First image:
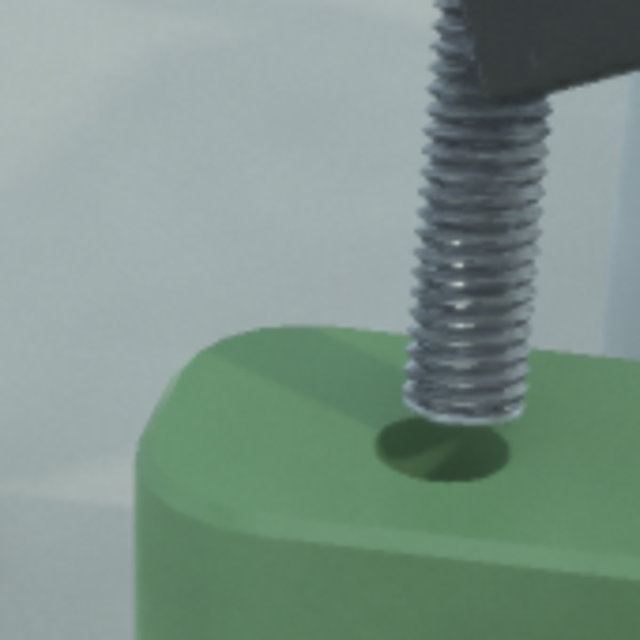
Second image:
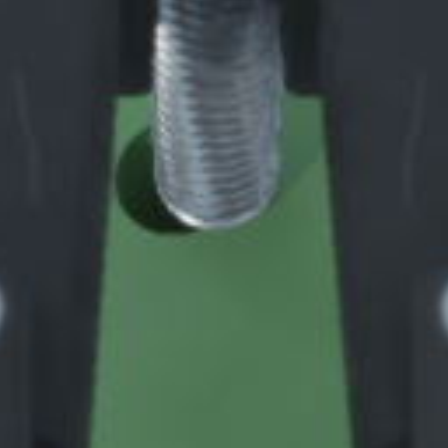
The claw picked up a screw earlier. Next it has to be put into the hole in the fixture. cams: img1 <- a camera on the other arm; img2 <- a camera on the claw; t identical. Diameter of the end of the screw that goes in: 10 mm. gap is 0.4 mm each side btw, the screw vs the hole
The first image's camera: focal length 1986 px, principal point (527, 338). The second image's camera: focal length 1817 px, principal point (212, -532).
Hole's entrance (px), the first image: (442, 448)
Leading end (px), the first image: (463, 407)
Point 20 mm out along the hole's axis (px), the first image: (461, 211)
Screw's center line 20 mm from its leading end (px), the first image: (484, 160)
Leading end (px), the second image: (215, 175)
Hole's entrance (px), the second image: (179, 173)
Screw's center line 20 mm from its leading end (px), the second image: (216, 26)
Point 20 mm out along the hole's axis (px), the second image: (135, 26)
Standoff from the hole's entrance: 1.9 mm
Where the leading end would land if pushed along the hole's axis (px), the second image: (219, 188)
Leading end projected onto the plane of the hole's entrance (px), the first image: (461, 429)
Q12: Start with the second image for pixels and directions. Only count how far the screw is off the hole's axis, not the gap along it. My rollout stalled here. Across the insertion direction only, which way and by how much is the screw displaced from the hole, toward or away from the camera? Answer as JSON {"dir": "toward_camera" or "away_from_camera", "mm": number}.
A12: {"dir": "toward_camera", "mm": 2.5}
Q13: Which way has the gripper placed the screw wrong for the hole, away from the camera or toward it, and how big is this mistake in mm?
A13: Toward the camera, 2.5 mm.
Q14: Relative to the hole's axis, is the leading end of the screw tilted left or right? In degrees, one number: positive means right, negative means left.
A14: -8
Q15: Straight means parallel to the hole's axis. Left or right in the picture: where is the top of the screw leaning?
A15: Right
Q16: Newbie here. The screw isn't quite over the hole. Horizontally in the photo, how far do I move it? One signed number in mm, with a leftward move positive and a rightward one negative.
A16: +2.8 mm
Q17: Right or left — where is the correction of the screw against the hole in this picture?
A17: Left
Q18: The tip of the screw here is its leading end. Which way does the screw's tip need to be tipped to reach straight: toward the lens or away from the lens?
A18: Toward the lens, by 3°.
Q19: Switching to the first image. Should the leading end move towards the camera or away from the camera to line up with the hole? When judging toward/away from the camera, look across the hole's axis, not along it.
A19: Towards
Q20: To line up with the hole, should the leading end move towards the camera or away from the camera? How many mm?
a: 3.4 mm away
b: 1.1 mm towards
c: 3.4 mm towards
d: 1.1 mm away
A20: c
